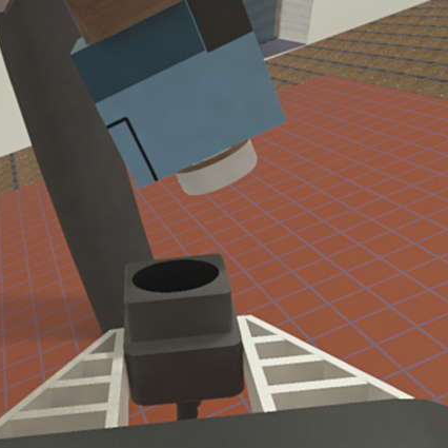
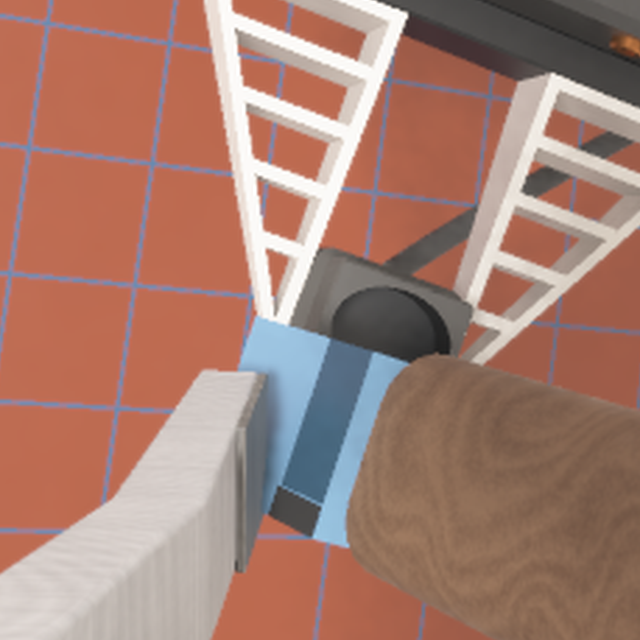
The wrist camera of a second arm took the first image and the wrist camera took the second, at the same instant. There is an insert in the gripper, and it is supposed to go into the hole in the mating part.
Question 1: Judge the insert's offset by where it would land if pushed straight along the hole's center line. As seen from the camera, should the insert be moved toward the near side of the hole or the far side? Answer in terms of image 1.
near

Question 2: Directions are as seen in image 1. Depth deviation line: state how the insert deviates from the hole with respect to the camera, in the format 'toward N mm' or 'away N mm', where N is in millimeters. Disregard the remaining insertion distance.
away 13 mm

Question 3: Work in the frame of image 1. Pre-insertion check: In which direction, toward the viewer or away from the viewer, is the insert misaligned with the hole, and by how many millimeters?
Away from the viewer, 13 mm

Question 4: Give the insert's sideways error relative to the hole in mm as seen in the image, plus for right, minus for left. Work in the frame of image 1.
+10 mm

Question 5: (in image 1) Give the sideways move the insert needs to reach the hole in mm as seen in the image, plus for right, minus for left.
-10 mm

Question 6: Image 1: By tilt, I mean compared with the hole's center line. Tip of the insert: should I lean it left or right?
Left.

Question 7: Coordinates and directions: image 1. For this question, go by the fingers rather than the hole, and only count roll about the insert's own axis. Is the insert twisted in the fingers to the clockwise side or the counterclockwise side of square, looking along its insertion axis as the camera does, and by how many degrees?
the clockwise side, 20 degrees
